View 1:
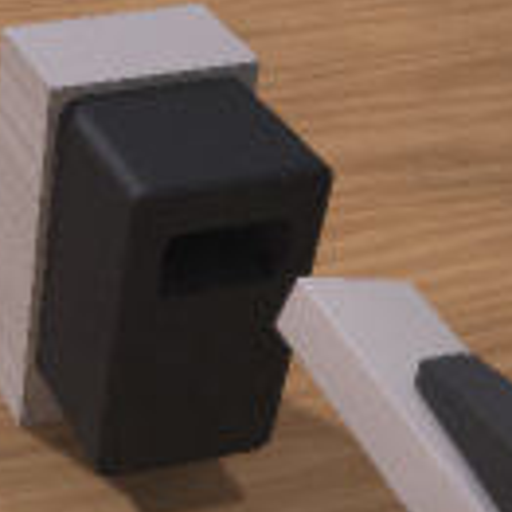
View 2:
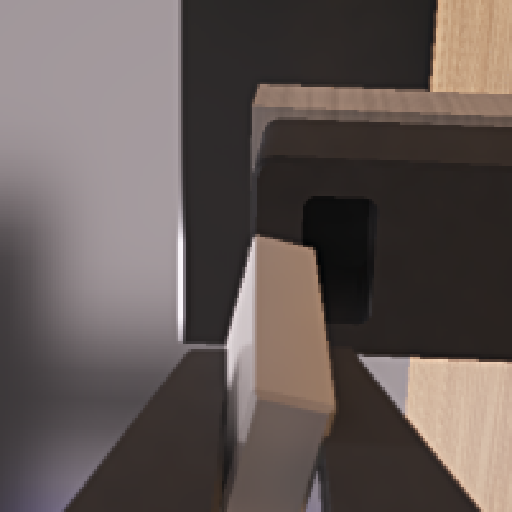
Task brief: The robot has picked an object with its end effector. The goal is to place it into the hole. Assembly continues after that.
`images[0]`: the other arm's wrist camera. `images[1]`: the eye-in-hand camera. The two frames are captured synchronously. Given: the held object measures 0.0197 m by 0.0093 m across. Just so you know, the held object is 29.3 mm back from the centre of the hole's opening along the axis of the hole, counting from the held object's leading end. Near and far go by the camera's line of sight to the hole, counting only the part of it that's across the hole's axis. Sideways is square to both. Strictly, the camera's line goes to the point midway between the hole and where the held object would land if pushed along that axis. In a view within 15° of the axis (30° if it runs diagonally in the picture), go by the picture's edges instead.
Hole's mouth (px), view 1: (224, 259)
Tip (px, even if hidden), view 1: (340, 301)
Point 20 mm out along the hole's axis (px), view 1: (280, 326)
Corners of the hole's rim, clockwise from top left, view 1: (166, 236), (295, 216), (280, 280), (155, 300)
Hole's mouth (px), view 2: (337, 261)
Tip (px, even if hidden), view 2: (269, 300)
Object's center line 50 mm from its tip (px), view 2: (271, 465)
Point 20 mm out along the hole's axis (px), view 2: (338, 300)
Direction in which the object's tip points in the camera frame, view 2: [-0.02, -0.37, 0.93]
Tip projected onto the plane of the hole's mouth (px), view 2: (277, 242)
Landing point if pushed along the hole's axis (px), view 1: (251, 202)

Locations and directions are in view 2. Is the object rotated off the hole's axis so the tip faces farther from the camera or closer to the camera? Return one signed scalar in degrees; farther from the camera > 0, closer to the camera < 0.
-1

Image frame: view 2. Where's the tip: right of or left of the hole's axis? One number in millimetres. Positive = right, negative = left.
-10.8

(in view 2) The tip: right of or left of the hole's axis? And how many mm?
Left, 10.8 mm

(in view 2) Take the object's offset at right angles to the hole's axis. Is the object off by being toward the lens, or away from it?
Toward the lens, 2.8 mm.

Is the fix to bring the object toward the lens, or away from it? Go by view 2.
Away from the lens, 2.8 mm.

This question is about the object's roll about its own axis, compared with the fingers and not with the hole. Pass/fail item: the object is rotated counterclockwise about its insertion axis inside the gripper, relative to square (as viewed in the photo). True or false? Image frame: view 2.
False

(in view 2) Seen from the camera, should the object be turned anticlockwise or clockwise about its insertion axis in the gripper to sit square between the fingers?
Anticlockwise

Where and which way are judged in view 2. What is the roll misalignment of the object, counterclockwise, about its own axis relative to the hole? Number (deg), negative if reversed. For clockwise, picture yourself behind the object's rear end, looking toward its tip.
-12

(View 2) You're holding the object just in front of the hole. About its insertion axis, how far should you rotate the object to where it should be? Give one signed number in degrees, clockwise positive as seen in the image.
-12°
